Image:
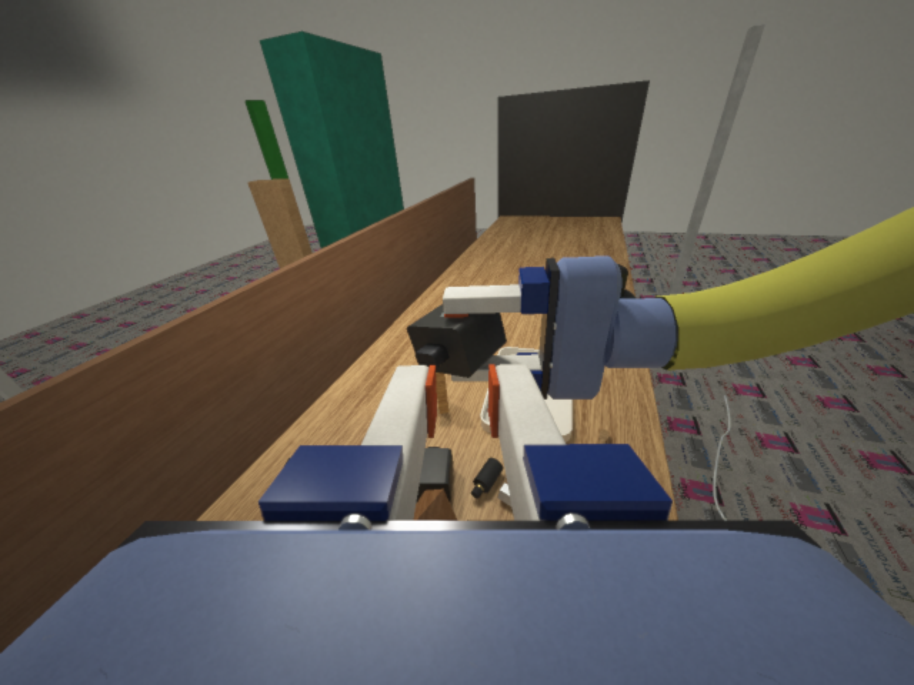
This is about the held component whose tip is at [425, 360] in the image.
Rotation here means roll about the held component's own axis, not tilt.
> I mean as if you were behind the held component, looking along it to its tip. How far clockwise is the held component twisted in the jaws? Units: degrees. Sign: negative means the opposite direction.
+14
